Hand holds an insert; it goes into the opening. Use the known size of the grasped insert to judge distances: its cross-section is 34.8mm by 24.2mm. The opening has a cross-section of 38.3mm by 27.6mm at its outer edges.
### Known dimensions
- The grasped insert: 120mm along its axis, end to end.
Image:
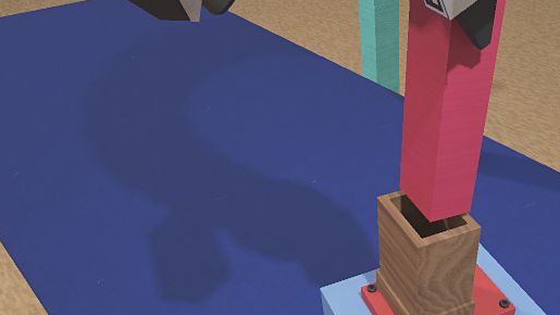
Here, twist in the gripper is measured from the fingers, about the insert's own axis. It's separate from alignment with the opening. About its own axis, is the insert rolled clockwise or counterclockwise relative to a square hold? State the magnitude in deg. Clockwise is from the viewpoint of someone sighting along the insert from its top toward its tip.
0°

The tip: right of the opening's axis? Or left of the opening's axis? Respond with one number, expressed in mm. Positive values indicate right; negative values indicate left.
3.1

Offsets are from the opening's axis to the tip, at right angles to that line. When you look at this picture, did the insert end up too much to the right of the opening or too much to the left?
right

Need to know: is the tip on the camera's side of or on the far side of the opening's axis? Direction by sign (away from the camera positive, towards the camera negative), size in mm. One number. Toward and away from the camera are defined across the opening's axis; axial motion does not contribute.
5.0

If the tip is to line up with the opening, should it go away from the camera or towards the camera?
Towards

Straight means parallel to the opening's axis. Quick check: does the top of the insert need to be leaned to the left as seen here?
Yes.

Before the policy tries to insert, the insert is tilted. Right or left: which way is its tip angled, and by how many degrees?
Left, 3 degrees

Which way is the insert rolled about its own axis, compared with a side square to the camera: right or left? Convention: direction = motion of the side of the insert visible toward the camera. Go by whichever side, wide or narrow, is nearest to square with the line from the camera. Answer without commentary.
Right

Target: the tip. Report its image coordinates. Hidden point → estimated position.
(433, 200)

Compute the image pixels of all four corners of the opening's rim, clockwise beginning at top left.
(389, 199), (432, 186), (468, 223), (421, 238)

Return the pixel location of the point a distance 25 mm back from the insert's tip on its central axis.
(438, 159)

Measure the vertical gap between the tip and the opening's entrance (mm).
3.4

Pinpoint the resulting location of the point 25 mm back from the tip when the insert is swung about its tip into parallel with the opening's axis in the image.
(436, 159)

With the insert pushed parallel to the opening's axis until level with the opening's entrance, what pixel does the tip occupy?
(433, 205)

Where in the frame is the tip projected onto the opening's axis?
(427, 205)
